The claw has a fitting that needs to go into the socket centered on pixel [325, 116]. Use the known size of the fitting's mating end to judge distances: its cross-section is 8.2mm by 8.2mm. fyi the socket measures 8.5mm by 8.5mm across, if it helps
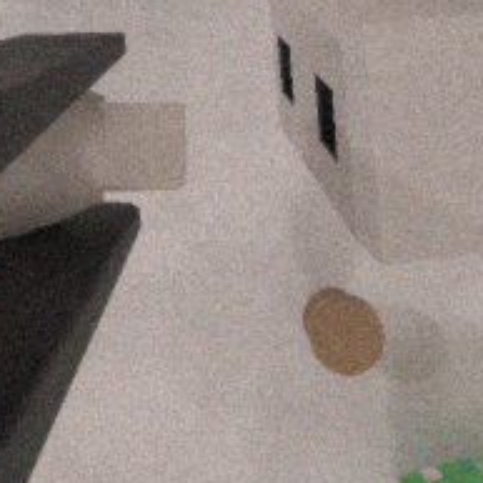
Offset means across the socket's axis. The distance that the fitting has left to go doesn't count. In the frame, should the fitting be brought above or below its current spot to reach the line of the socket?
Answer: Above

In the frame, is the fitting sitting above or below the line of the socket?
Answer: Below

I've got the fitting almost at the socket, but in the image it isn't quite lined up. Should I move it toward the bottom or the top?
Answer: top

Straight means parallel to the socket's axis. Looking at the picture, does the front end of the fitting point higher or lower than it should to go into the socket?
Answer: lower

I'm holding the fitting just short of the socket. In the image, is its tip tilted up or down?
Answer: Down

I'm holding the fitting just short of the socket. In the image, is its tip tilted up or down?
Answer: Down

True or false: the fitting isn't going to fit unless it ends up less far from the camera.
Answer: False

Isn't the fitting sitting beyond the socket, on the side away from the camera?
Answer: No

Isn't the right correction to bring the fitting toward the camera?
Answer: No
